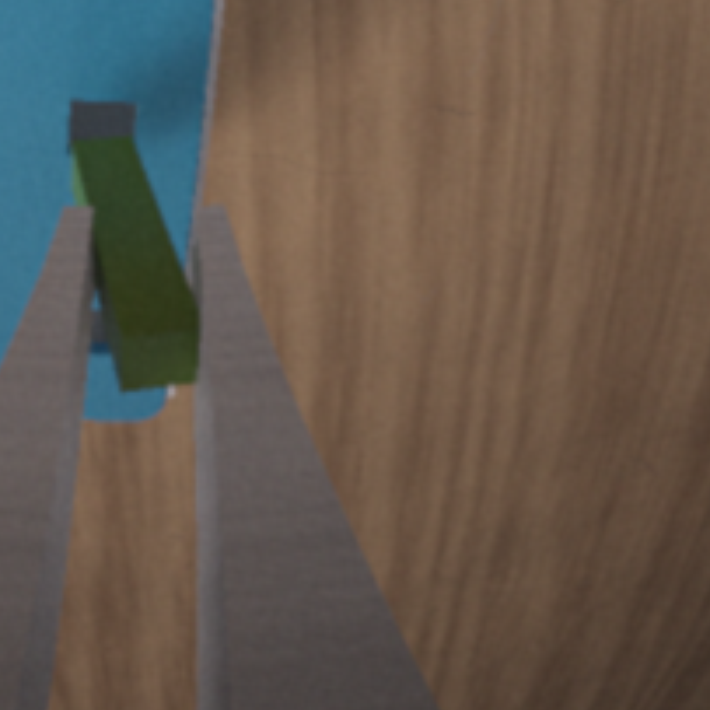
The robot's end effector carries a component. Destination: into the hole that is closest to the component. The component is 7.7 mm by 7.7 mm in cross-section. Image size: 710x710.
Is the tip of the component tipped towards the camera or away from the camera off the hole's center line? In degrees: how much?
0 degrees
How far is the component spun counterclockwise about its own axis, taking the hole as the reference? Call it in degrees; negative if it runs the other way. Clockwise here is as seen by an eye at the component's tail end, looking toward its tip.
4
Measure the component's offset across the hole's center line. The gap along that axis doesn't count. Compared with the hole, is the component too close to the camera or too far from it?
Too far
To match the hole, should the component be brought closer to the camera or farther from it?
Closer
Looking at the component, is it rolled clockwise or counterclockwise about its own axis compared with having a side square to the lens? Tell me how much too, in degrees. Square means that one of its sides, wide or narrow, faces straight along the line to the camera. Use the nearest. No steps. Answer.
Clockwise, 13 degrees
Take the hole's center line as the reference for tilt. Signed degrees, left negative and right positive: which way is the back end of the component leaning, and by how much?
+9°
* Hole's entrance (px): (102, 129)
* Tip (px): (101, 162)
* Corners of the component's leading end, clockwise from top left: (71, 140), (132, 135), (131, 183), (71, 189)
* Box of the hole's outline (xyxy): [66, 99, 138, 157]
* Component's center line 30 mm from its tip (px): (144, 302)
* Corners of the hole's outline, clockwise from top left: (69, 99), (138, 102), (133, 157), (66, 155)
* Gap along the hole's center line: 4.5 mm
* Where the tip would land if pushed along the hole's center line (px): (102, 145)
